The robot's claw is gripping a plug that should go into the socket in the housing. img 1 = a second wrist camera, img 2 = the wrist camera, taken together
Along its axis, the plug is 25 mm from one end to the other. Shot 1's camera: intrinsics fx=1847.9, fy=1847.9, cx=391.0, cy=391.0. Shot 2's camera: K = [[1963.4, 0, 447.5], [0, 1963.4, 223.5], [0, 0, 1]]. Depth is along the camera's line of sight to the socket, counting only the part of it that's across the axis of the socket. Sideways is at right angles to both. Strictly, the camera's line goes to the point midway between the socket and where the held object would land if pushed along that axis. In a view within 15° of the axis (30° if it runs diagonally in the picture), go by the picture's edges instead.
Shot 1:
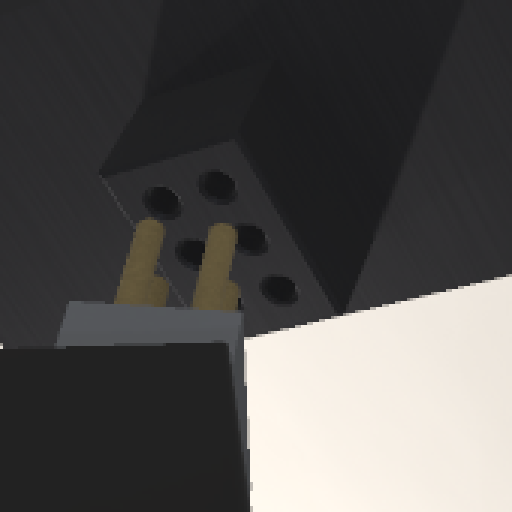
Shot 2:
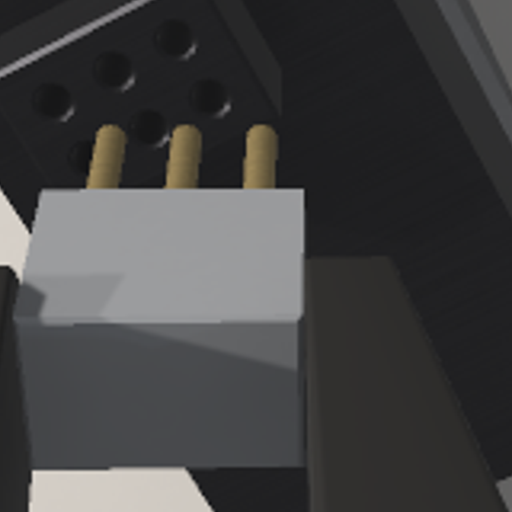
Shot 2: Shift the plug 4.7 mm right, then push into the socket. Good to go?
No. That move goes the wrong way. Swing the plug's tail end 9 deg to the near side, pivoting on its leading end. Twist it 27 deg counterclockwise, as seen from its tail end. Move the plug 4.7 mm left. Then guide it straight in.
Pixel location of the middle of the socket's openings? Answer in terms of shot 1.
(221,247)
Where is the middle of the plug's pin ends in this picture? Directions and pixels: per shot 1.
(190,288)
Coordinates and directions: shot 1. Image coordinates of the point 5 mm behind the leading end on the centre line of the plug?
(179,334)
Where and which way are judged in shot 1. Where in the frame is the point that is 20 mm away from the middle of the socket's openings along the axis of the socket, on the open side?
(136,418)
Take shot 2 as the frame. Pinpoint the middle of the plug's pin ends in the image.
(188,169)
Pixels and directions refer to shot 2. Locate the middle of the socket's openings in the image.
(131,100)
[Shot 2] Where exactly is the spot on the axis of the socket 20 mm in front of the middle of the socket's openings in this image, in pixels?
(109,208)
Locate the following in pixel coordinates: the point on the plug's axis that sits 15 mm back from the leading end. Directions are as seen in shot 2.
(174,294)
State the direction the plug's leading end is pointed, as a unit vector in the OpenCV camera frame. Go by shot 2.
[-0.05, -0.54, 0.84]
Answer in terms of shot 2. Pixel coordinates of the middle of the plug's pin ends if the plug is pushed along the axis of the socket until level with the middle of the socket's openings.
(195,114)
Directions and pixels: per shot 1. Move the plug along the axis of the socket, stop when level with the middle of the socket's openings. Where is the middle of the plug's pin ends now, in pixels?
(234,201)
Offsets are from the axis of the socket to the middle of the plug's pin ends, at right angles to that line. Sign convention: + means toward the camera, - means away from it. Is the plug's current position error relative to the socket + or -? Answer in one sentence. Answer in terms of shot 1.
The error is +.
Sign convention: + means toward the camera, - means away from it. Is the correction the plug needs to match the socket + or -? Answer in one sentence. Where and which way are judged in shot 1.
The correction is -.
